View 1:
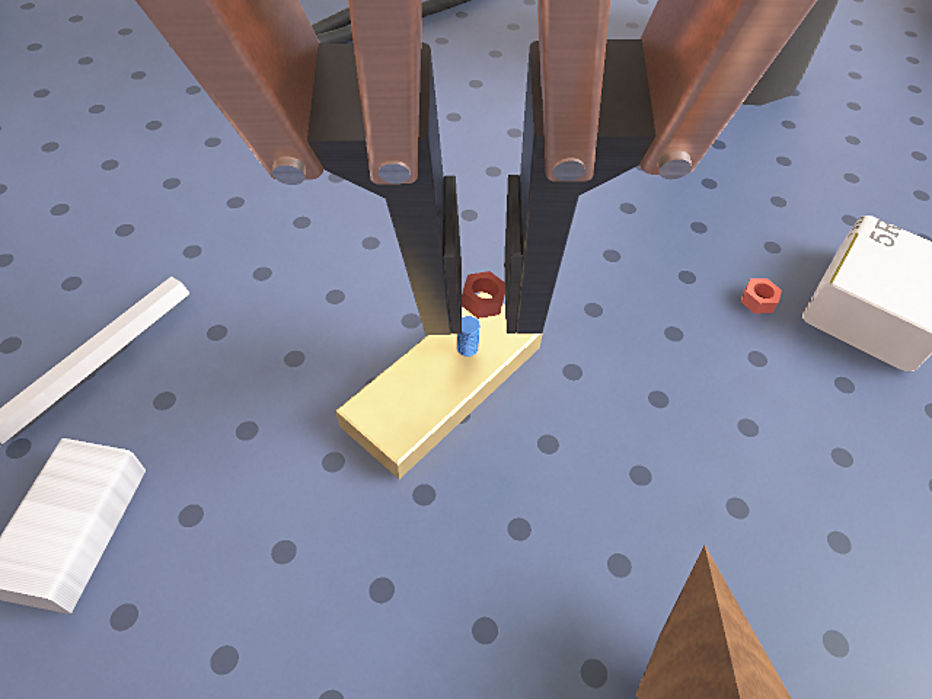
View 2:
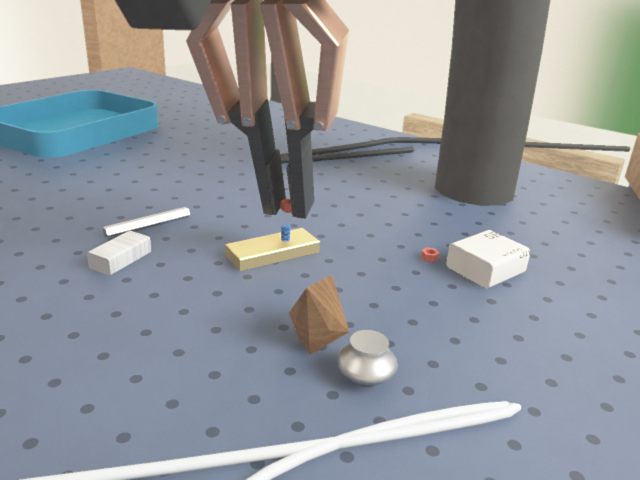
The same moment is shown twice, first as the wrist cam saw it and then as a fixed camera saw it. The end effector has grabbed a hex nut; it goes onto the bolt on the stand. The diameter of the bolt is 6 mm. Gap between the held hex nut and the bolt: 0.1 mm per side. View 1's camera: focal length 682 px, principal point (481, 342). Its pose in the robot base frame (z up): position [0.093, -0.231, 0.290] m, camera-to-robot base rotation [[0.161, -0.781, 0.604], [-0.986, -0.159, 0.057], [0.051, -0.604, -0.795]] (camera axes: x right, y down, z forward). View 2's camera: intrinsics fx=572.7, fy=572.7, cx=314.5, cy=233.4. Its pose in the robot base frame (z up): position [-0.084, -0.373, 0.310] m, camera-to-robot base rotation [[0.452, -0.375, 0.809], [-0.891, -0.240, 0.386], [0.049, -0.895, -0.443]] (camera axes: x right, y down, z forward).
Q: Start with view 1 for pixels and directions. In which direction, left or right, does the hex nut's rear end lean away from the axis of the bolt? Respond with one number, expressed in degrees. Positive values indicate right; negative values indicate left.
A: 5
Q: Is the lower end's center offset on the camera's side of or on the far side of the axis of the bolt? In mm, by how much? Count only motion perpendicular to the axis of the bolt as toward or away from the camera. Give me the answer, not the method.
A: 2.9 mm to the camera's side
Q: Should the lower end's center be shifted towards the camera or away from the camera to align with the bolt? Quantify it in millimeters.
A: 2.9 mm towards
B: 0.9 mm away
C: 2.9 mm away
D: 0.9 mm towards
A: C
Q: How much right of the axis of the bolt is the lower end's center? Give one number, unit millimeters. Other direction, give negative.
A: 2.9
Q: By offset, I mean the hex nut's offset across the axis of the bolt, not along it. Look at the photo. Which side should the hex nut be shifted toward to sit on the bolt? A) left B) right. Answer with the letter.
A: A
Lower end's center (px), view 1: (482, 302)
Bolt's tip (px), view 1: (468, 324)
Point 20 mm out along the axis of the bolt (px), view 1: (472, 270)
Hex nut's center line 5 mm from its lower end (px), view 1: (485, 288)
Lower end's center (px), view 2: (289, 209)
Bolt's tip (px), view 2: (286, 225)
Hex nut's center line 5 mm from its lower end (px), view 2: (289, 202)
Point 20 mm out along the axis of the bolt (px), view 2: (286, 195)
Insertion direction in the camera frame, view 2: [-0.05, 0.90, 0.44]
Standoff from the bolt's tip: 12.3 mm
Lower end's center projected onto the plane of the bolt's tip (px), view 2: (288, 227)
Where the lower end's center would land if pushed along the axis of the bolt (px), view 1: (479, 334)
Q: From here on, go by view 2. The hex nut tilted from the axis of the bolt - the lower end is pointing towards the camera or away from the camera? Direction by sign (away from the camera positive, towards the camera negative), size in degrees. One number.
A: 2
